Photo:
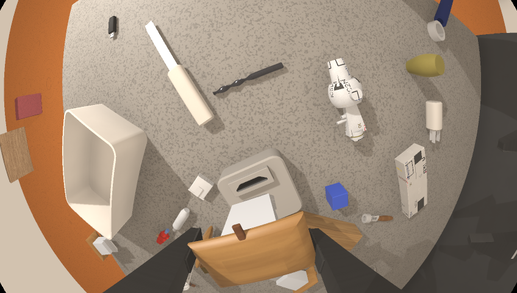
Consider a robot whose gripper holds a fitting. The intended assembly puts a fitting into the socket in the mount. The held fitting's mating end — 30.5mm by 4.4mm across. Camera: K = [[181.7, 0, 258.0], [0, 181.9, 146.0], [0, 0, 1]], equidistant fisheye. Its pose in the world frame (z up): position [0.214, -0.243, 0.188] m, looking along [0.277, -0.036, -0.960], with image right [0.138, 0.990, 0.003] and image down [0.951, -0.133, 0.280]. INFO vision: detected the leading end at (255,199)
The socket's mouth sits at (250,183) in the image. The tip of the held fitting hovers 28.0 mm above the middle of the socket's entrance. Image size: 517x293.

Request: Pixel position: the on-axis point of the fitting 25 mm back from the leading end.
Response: (255,214)
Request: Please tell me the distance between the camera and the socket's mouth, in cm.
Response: 17.5 cm
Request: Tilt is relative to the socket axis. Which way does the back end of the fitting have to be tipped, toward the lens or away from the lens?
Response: Away from the lens
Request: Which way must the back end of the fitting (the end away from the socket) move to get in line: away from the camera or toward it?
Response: Away from the camera
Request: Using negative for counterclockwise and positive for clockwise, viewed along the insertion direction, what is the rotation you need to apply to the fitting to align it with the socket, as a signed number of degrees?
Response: -6°
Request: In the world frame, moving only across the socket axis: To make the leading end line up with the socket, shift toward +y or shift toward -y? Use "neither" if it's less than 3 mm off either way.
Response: -y
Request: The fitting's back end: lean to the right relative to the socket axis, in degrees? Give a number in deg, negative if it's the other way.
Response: 0
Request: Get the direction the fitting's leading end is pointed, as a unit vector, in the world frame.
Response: [0.10, -0.03, -0.99]
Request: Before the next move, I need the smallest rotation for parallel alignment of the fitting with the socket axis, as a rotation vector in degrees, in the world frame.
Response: [2, 6, 0]
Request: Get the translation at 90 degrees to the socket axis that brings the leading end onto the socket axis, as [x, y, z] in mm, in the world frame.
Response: [-0.5, -4.5, 0.0]
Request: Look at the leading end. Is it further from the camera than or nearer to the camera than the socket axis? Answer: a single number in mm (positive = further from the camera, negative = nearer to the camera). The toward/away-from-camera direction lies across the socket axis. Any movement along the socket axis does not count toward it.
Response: 0
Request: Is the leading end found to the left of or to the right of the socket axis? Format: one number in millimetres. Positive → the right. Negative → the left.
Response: +5
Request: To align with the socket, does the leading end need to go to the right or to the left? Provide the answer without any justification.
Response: Left
